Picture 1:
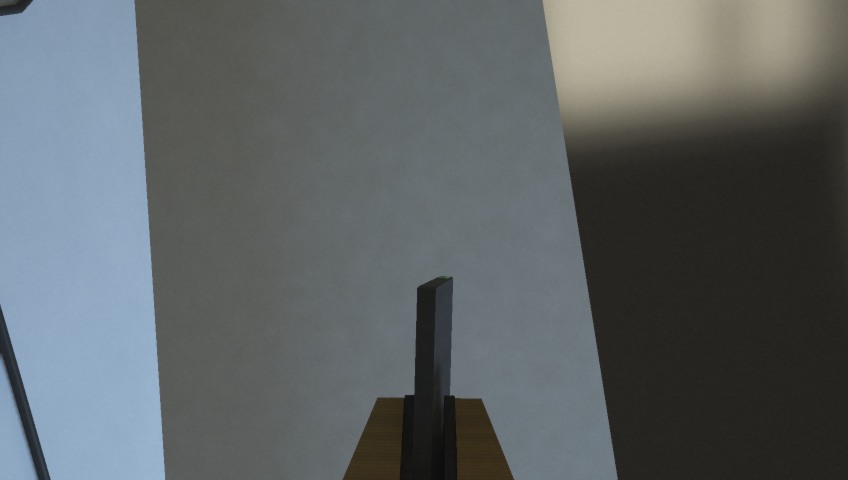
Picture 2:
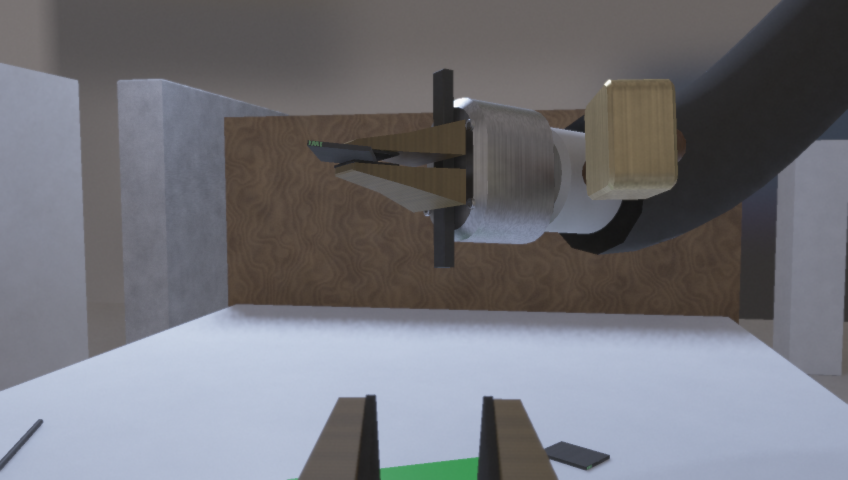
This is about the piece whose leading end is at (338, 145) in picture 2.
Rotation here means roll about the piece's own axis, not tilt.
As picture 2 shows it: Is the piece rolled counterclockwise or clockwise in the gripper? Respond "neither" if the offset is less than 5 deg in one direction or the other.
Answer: clockwise
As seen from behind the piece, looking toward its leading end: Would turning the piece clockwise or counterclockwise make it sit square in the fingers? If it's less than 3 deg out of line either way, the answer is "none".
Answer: clockwise
